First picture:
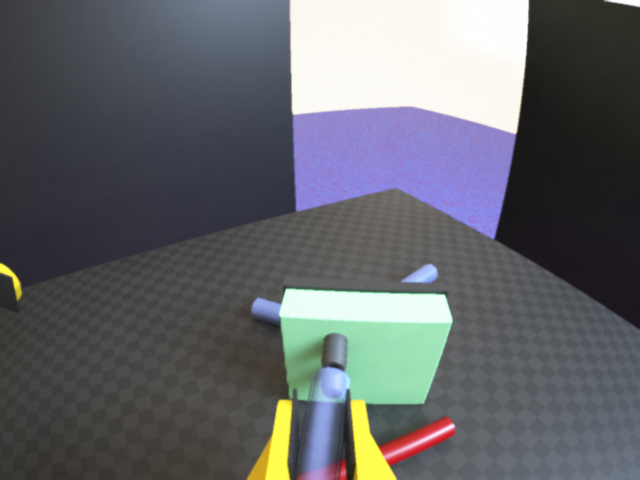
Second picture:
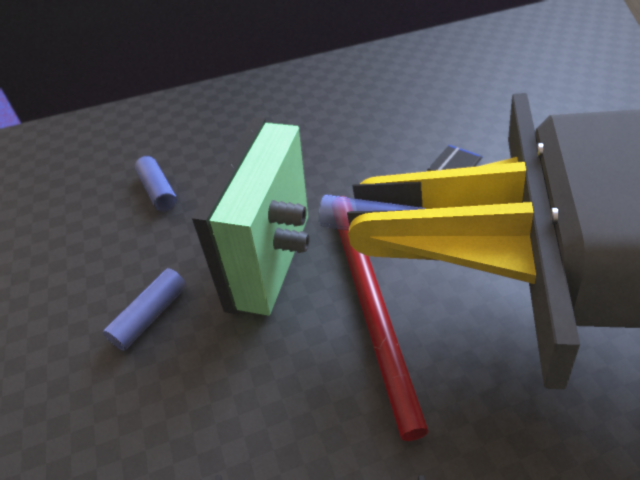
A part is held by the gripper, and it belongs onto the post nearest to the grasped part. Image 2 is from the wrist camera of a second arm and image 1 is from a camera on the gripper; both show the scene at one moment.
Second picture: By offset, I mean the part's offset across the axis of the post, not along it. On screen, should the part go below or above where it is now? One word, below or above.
below
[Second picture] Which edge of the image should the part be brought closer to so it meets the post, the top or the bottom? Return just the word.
bottom
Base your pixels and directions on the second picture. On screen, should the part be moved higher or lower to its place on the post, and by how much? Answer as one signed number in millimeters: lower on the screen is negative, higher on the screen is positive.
-3.1 mm
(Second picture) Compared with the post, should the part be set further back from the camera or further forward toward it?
Further back
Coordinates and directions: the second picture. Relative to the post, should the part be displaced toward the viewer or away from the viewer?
Away from the viewer
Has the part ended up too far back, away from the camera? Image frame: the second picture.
No
